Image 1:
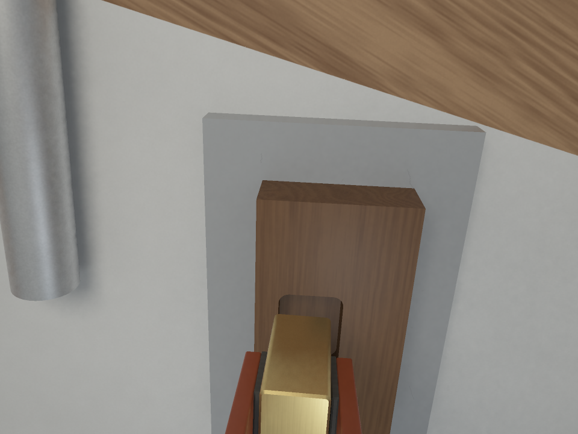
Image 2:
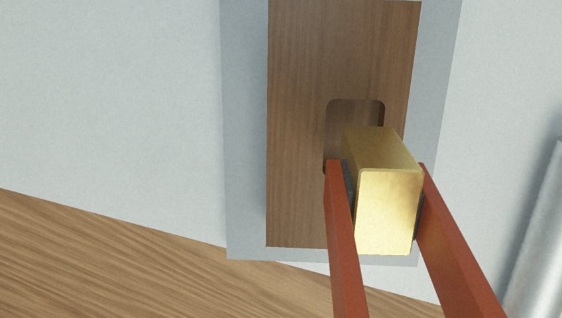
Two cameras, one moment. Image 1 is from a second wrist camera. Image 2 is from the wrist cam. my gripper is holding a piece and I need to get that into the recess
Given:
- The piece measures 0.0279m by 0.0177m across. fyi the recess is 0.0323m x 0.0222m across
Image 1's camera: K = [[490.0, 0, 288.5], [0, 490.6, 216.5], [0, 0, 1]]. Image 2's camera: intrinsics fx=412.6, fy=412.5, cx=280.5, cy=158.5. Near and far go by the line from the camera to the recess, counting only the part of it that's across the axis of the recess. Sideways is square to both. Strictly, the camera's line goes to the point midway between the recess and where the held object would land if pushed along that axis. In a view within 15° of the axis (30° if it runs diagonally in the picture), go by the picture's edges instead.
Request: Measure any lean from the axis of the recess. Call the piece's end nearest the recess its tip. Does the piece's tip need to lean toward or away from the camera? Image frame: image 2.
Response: It needs to lean away from the camera.
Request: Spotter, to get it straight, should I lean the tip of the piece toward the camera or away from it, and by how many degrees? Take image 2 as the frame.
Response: Away from the camera, 3°
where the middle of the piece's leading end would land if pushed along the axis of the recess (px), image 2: [358, 149]
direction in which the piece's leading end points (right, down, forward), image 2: [0.02, -0.40, 0.92]
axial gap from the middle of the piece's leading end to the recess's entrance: 14 mm
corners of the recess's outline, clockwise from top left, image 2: [326, 98], [386, 100], [377, 179], [321, 177]
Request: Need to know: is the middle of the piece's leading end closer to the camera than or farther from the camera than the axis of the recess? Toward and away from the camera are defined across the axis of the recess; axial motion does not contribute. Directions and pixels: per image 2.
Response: farther
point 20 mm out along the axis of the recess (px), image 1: [307, 374]
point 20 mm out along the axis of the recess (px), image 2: [359, 158]
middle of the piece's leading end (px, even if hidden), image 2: [364, 162]
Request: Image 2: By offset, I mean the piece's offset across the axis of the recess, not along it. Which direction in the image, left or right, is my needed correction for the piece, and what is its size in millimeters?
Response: Left, 1 mm
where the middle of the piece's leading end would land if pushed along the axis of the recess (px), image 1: [301, 326]
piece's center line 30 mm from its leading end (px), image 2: [381, 203]
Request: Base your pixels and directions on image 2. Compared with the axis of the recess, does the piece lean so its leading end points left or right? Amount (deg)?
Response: 0°
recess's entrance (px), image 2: [352, 140]
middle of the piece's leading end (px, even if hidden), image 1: [300, 352]
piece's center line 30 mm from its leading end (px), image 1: [294, 420]
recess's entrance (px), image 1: [308, 335]
